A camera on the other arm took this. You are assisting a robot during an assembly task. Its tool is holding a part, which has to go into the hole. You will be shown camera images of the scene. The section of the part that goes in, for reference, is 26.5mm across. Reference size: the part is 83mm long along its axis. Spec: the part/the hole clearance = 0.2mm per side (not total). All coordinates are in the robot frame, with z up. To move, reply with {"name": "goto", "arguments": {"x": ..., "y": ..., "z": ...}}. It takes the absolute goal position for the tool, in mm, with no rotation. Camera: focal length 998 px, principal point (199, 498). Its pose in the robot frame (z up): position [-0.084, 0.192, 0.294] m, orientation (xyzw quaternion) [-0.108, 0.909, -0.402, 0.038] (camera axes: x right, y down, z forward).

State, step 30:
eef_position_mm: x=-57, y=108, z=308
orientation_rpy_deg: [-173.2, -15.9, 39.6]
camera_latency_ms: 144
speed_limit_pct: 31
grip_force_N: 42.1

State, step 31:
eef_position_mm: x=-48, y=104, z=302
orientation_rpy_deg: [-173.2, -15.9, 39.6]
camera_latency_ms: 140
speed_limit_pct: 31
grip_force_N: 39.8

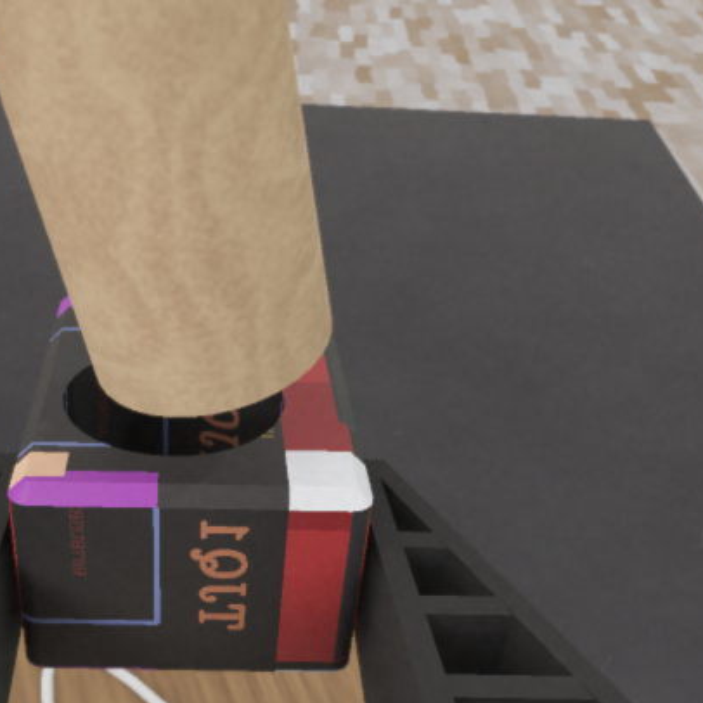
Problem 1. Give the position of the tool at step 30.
x=-57, y=108, z=308
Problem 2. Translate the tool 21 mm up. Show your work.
Now at x=-48, y=104, z=302
Move by x=0, y=0, z=21
x: -48 + 0 = -48
y: 104 + 0 = 104
z: 302 + 21 = 323
So: {"name": "goto", "arguments": {"x": -48, "y": 104, "z": 323}}
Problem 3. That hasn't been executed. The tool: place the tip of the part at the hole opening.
{"name": "goto", "arguments": {"x": -43, "y": 100, "z": 290}}
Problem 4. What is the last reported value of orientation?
[-173.2, -15.9, 39.6]
